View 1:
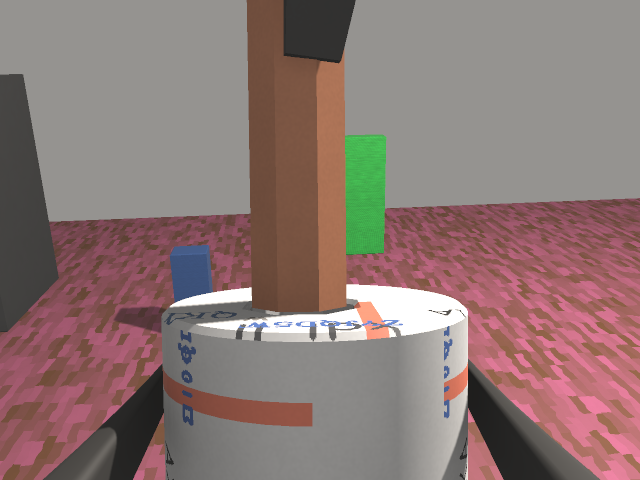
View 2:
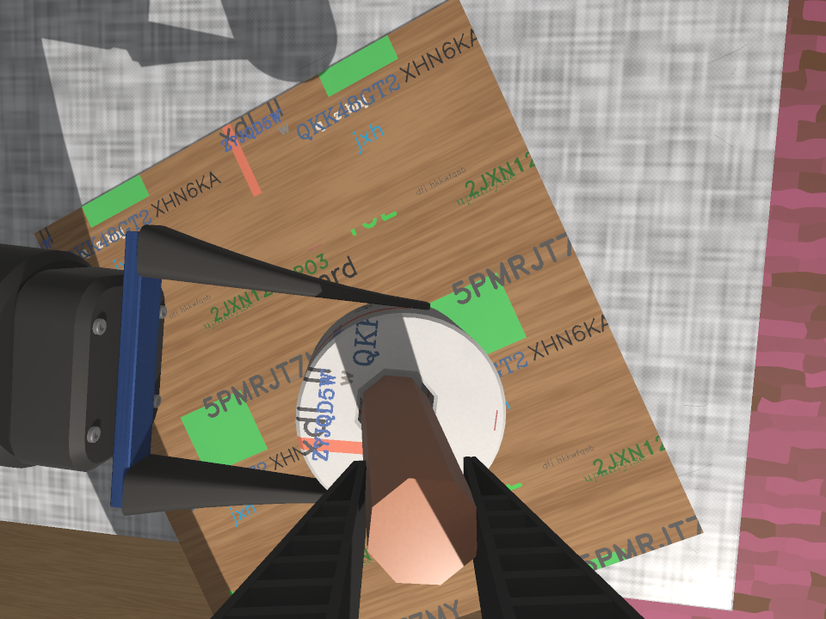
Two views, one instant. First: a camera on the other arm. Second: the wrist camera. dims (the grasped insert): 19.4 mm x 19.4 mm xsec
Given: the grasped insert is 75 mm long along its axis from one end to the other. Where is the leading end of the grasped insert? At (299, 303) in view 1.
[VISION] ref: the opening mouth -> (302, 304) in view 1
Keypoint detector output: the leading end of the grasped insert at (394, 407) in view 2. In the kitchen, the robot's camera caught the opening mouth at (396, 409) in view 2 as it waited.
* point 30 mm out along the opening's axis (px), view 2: (405, 444)
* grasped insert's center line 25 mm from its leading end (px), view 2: (401, 435)
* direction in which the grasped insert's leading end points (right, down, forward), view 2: [-0.10, -0.13, 0.99]
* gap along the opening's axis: 0.2 mm
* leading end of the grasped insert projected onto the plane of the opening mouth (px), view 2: (394, 407)
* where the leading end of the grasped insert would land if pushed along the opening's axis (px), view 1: (299, 304)
